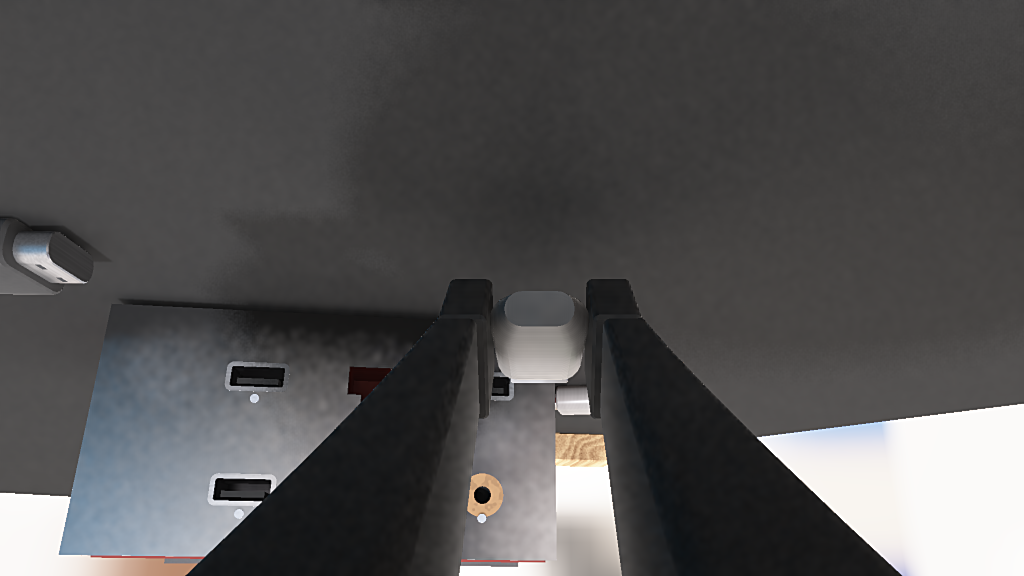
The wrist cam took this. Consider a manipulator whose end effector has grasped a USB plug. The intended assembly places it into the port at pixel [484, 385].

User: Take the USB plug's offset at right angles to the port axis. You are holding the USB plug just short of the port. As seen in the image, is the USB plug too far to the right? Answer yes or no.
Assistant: Yes
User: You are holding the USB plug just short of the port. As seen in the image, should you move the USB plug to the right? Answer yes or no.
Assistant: No
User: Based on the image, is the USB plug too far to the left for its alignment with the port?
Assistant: No
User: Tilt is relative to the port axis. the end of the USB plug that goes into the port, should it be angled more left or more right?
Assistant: left
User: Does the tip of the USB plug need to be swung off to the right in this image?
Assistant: No.
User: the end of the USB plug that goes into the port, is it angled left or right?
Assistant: right
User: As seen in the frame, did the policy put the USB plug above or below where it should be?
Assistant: Below
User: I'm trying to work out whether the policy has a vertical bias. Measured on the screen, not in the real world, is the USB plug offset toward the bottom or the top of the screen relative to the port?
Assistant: Bottom
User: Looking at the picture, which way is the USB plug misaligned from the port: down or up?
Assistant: Down
